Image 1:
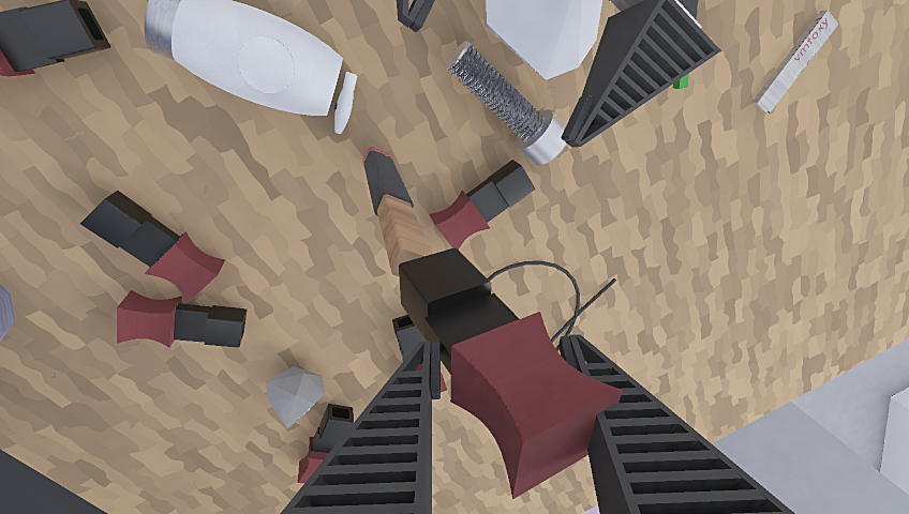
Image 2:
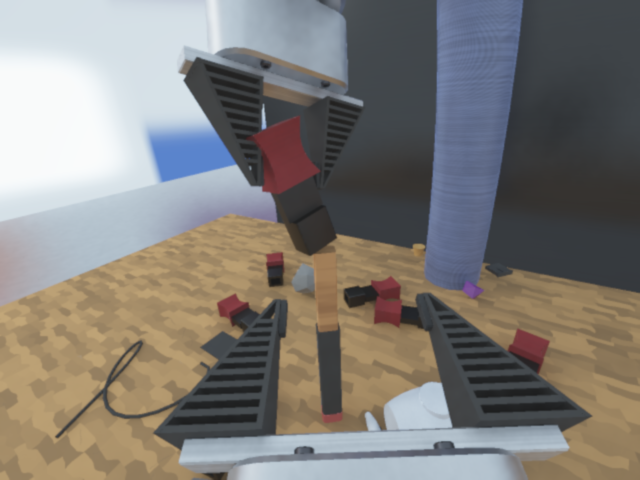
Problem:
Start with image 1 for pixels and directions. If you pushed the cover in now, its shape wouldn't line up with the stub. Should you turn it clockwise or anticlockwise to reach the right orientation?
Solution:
Turn it clockwise.
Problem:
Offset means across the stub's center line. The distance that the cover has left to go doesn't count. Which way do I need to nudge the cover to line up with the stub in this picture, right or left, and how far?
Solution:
Left, 3.5 mm
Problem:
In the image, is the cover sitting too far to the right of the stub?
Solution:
Yes
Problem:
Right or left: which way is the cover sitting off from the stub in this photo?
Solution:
right
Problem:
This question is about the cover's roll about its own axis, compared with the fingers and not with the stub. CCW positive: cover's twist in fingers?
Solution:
-4°
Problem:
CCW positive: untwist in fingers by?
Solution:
+4°
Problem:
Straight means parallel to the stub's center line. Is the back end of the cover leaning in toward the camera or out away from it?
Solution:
away
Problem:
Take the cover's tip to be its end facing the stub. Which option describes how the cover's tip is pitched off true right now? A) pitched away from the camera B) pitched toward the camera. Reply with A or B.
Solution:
B
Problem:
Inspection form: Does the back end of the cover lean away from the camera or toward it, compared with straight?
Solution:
The back end leans 12° away from the camera.
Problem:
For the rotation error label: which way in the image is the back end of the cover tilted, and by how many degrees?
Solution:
Right, 13°
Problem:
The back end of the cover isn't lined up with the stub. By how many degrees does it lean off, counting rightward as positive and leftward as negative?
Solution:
+13°
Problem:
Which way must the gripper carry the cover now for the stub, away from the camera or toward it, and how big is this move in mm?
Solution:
Toward the camera, 2.7 mm.
